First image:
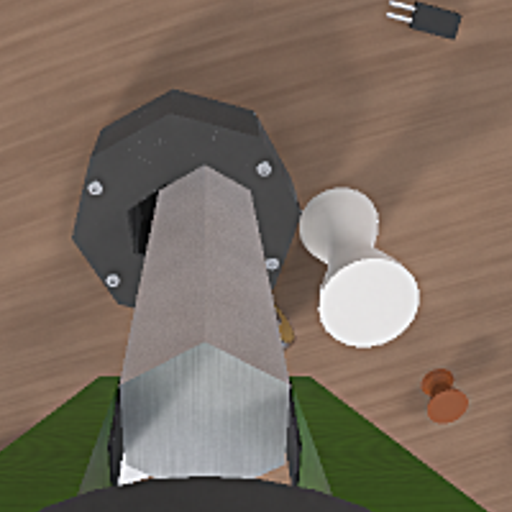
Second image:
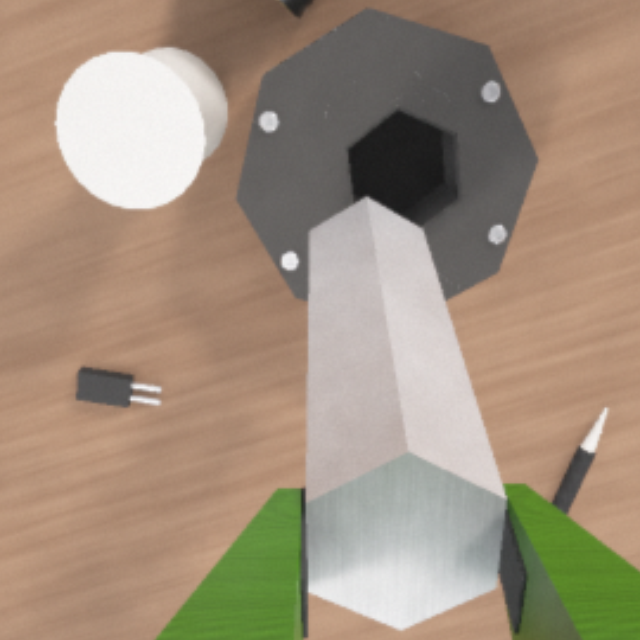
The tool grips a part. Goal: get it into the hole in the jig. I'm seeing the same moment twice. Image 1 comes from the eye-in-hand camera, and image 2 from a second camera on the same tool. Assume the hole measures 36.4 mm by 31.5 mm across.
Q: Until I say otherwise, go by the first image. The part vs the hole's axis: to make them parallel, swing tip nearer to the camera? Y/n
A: yes
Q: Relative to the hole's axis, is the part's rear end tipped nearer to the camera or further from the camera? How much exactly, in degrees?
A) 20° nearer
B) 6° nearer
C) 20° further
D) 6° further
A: B
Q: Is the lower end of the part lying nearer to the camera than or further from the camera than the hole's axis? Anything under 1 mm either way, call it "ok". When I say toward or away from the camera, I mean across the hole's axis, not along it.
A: nearer
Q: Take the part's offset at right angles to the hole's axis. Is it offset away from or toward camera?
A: Toward
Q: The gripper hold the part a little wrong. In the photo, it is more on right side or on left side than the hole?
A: Right side
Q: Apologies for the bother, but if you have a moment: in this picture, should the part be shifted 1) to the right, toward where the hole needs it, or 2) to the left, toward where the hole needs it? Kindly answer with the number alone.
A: 2
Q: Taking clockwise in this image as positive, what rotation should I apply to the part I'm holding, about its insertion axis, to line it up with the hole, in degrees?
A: -7°
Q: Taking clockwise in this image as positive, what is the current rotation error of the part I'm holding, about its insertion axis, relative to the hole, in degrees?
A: +7°
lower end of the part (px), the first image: [204, 215]
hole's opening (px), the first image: [172, 228]
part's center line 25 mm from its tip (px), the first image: [204, 239]
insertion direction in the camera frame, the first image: [-0.01, -0.52, 0.86]
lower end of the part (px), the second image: [365, 261]
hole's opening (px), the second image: [403, 175]
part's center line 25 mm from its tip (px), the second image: [370, 295]
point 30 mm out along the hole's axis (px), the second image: [412, 192]
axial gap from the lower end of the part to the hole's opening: 29.5 mm
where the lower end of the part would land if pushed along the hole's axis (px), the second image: [362, 238]
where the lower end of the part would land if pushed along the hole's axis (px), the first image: [204, 183]
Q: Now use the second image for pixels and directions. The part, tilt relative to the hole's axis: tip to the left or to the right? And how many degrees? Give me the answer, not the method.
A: 1° left
